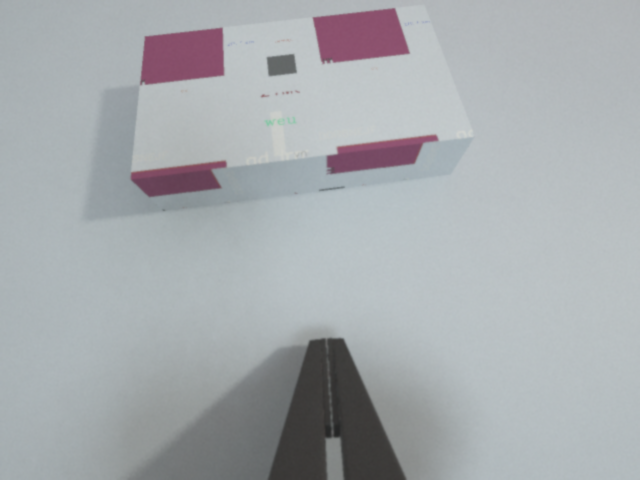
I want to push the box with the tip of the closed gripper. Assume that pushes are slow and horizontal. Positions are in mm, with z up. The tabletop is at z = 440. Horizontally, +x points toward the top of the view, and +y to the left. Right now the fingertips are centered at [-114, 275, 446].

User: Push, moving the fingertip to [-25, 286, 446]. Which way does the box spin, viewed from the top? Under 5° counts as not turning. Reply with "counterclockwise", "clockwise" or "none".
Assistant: none

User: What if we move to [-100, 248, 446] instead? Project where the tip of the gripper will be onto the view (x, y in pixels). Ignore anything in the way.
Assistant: [406, 301]

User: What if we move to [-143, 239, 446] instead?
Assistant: [452, 449]

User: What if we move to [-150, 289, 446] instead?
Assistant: [275, 477]
